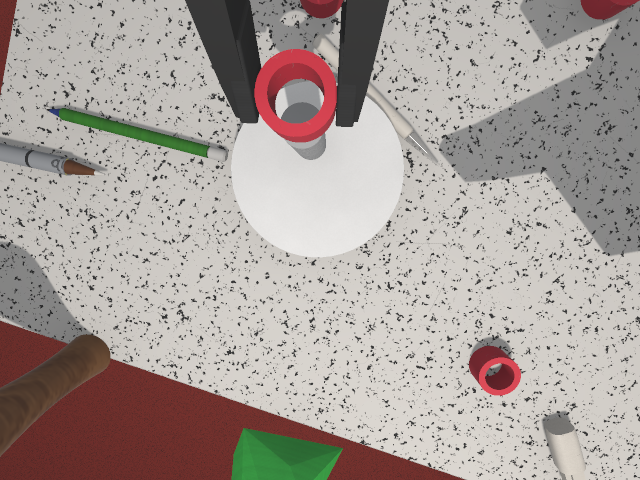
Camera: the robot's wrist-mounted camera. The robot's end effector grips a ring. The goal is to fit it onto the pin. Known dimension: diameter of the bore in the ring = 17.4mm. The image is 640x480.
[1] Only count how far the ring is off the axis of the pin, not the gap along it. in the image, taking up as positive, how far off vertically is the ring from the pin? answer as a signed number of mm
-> +5.1 mm
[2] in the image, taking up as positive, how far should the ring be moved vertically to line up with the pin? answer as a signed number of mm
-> -5.1 mm
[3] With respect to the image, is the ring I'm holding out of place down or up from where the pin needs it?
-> up
